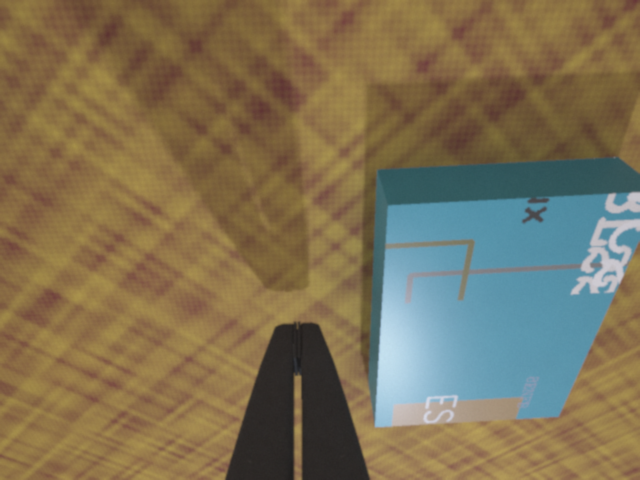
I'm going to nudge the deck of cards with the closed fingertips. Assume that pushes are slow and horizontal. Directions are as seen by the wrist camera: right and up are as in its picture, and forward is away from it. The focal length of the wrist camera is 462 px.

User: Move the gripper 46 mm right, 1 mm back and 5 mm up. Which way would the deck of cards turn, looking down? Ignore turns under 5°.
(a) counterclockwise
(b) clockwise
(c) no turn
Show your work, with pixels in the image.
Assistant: The push goes from (297, 330) to (445, 315).
In the image, it goes mostly right.
The center of mass is at (480, 310).
The push's line passes through the center of mass.
Pushing right, through the center of mass, slides it with almost no turn.
Answer: c
